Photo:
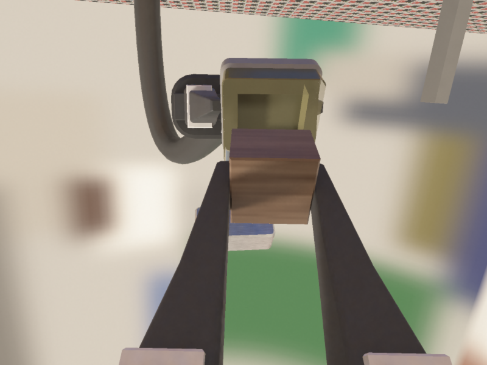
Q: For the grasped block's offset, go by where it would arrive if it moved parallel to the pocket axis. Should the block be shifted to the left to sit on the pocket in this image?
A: No

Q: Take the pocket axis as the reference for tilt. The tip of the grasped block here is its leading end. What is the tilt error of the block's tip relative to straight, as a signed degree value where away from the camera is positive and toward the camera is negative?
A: +2°

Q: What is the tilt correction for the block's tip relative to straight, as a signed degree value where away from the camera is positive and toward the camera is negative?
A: -2°

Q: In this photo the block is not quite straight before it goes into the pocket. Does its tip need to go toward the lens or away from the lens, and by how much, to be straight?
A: Toward the lens, 2°
